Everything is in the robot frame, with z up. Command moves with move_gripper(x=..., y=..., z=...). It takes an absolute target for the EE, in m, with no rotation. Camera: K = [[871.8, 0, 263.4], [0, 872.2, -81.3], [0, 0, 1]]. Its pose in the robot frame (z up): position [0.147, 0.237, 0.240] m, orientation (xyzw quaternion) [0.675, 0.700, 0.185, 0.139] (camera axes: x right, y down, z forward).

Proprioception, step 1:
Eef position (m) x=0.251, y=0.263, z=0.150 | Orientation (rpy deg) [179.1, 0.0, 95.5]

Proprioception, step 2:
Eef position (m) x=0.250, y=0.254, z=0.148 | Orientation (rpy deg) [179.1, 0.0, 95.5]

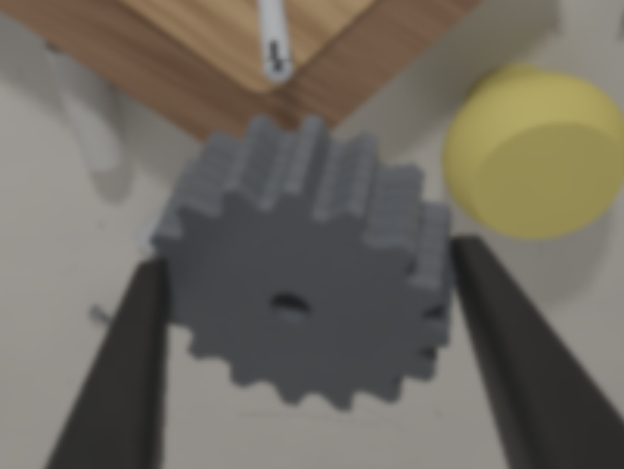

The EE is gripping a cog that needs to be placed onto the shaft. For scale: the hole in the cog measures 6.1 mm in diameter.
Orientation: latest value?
[179.1, 0.0, 95.5]
